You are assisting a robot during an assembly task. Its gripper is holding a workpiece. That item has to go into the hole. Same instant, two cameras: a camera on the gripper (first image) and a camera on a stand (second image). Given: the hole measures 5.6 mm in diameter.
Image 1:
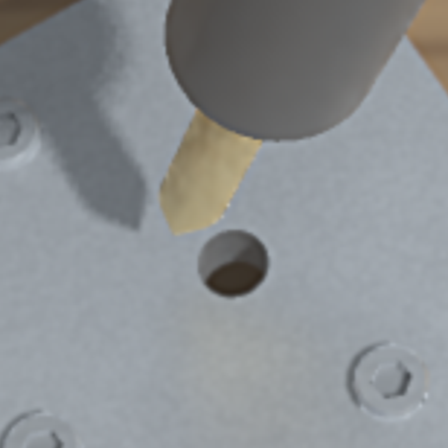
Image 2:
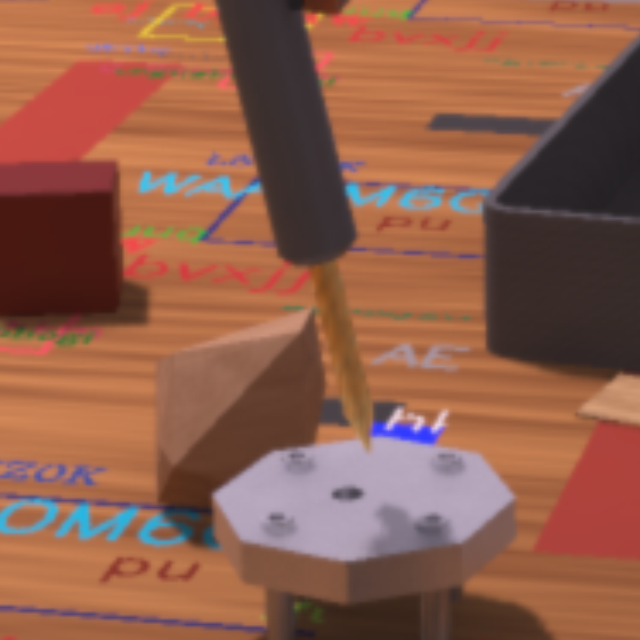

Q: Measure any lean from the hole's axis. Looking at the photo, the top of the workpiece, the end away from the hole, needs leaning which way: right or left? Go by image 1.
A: left
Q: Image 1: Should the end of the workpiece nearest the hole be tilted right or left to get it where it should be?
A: right
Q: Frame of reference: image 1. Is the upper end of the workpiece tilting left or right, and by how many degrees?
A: Right, 12.2 degrees
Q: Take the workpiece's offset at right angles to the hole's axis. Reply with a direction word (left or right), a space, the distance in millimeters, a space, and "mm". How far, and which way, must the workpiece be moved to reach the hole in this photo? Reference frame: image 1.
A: right 4 mm
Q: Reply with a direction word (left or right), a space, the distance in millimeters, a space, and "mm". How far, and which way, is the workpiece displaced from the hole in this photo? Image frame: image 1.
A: left 4 mm
